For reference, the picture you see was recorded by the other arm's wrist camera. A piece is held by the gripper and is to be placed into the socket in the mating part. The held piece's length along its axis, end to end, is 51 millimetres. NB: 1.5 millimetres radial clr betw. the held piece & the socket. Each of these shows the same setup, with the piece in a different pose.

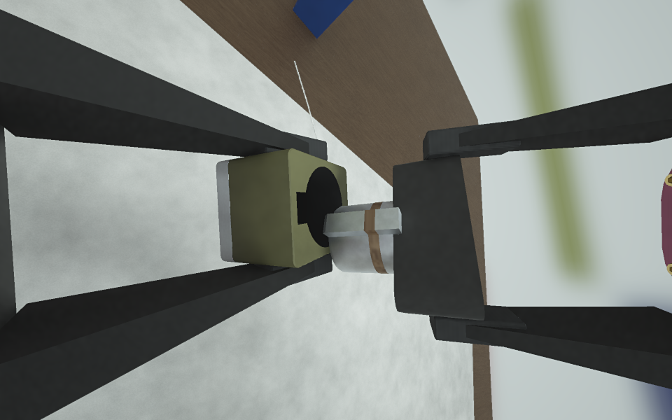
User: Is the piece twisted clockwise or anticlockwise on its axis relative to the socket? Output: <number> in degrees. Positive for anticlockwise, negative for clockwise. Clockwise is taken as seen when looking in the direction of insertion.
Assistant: -26

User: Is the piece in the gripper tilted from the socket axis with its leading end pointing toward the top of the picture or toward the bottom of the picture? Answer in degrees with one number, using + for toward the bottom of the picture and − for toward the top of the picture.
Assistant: 3

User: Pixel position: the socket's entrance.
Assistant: (326,206)

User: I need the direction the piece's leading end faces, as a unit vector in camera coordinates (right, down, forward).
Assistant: [-0.91, 0.09, 0.42]

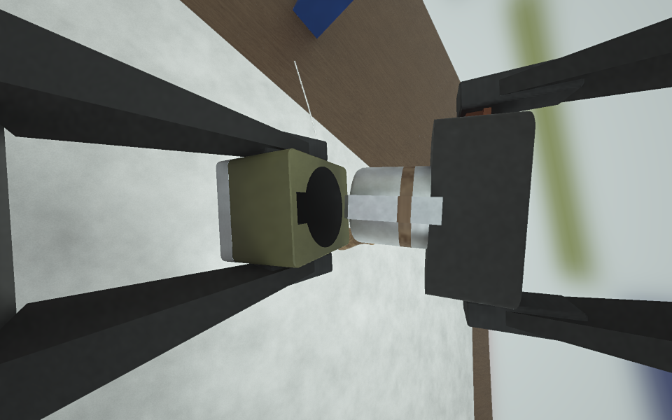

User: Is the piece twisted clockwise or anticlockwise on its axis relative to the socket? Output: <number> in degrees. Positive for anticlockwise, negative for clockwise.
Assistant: 1

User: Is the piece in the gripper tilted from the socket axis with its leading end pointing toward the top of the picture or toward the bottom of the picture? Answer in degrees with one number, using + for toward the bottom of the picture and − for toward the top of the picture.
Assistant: -5

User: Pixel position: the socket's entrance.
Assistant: (326,206)

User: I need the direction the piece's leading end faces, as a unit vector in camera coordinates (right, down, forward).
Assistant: [-0.93, -0.05, 0.36]

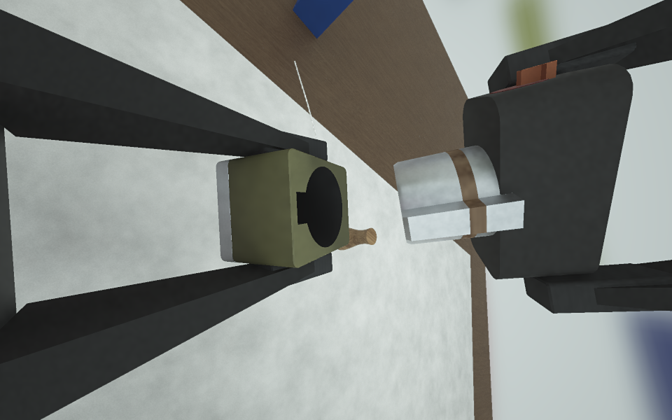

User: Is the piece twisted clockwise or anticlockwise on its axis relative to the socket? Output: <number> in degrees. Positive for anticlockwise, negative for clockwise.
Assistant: 23

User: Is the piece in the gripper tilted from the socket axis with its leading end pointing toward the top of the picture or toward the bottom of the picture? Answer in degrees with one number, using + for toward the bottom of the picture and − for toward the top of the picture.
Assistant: 7

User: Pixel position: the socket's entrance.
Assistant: (326,206)

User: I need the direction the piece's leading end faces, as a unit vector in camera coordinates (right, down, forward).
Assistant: [-0.95, 0.16, 0.28]

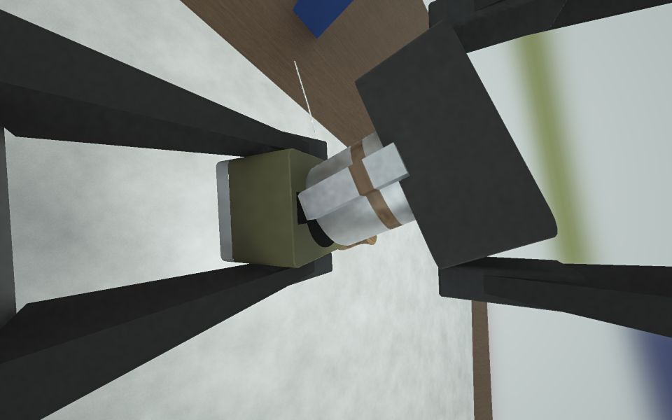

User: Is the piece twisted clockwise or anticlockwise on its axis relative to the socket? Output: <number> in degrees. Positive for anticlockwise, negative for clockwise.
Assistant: 0

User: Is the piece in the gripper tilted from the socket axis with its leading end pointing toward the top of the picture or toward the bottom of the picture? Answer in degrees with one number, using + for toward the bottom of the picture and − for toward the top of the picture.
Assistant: 21

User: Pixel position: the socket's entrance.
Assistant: (326,206)

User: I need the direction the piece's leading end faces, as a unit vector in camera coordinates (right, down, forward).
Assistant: [-0.84, 0.39, 0.38]

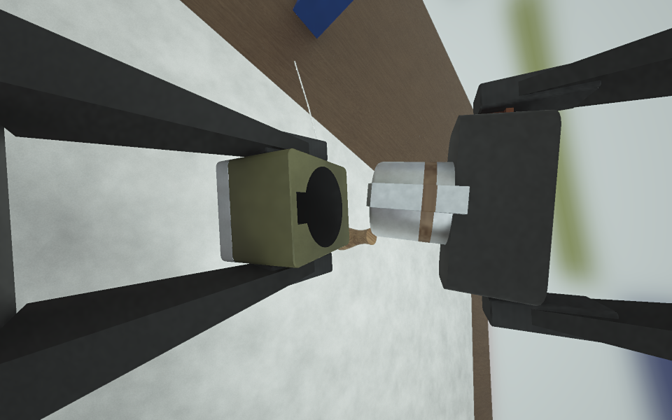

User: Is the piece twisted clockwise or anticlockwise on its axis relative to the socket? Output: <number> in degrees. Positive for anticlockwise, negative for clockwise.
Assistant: -4

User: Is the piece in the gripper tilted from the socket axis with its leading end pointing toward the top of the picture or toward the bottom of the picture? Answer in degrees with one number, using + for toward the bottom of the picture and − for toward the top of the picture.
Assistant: -7

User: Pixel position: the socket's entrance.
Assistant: (326,206)

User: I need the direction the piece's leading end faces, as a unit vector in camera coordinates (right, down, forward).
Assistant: [-0.93, -0.08, 0.35]

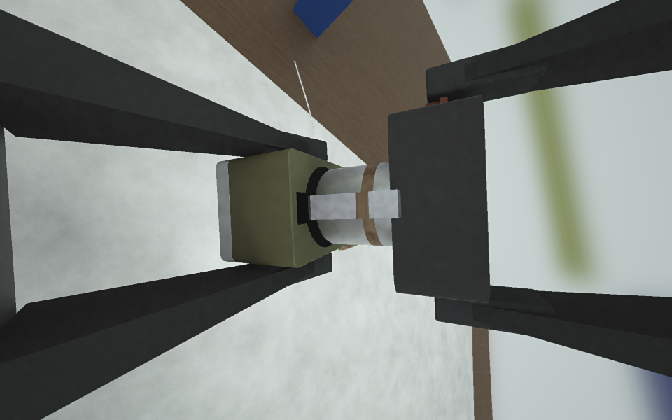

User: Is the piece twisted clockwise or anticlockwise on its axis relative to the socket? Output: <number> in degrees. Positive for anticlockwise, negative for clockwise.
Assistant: 0

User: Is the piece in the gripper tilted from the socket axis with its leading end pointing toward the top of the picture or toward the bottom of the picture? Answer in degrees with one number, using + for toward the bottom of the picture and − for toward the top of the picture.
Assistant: 0

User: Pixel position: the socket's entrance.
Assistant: (326,206)

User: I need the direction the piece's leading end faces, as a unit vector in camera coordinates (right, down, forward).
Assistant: [-0.91, 0.03, 0.42]

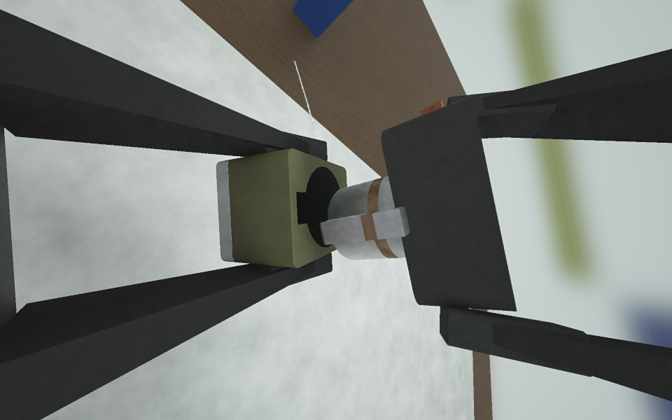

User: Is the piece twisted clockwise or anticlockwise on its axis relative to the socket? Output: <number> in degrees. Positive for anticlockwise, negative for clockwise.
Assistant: 5

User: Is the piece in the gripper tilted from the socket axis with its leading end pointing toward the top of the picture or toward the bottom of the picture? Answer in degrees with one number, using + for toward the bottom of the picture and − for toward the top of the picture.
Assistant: 8

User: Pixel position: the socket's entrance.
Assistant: (326,206)

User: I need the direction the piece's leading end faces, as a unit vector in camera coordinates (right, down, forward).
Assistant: [-0.81, 0.17, 0.56]

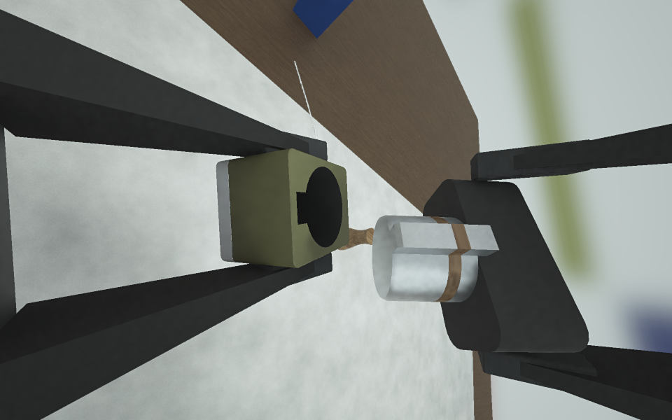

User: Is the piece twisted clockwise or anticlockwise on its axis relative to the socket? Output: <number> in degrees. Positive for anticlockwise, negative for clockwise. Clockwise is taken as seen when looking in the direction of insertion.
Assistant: -32

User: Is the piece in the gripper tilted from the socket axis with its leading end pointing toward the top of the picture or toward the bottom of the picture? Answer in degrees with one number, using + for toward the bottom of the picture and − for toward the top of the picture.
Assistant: -2

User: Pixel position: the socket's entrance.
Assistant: (326,206)

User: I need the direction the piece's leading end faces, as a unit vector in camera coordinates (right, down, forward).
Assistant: [-1.00, -0.04, -0.05]
